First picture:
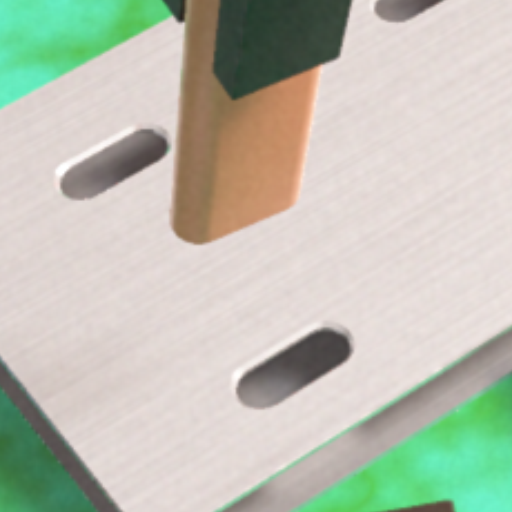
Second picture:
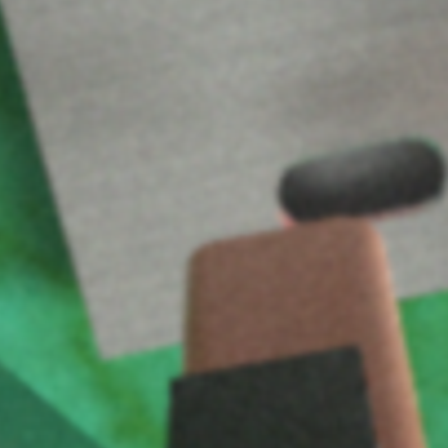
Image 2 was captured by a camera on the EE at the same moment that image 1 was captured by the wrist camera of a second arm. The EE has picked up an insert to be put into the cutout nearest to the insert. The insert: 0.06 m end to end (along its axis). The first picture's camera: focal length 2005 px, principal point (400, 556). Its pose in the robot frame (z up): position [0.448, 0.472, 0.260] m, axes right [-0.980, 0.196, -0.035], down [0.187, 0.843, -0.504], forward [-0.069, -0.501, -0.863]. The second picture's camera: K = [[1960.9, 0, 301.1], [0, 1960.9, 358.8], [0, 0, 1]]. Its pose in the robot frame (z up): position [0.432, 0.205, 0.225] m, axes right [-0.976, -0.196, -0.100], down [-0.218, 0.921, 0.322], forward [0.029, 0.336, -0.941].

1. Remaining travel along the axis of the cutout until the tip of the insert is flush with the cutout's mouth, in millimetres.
42 mm

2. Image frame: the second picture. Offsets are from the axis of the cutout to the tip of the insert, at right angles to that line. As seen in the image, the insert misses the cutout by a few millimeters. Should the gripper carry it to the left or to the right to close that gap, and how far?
To the right, 5 mm

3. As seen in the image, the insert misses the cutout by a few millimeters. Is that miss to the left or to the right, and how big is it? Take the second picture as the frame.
To the left, 5 mm

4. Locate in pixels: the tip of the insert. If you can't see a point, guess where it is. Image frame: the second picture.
(283, 261)

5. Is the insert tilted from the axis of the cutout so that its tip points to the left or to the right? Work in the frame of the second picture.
Left

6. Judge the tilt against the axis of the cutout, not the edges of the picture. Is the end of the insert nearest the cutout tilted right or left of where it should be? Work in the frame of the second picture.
left

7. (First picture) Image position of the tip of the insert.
(234, 208)

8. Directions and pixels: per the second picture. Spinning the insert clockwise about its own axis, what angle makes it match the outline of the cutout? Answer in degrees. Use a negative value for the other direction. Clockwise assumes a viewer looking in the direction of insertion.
-4

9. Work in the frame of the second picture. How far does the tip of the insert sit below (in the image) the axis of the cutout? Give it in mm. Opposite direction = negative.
-2

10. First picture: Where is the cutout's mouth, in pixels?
(293, 364)

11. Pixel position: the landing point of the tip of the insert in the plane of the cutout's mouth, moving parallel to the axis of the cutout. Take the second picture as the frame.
(319, 171)

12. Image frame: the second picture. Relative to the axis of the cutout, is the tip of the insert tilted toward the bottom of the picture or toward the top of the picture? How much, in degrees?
8 deg up

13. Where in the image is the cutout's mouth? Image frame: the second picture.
(360, 185)

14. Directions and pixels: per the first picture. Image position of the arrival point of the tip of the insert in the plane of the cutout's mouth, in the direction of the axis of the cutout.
(260, 367)

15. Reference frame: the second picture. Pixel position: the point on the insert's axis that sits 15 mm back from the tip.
(289, 321)

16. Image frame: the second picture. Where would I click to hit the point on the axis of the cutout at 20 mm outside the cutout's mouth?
(348, 225)

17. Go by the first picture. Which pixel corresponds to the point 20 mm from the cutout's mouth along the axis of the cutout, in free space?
(283, 292)

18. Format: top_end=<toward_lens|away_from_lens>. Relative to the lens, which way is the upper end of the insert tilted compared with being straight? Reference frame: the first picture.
top_end=toward_lens

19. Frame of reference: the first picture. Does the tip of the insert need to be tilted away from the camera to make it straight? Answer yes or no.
no
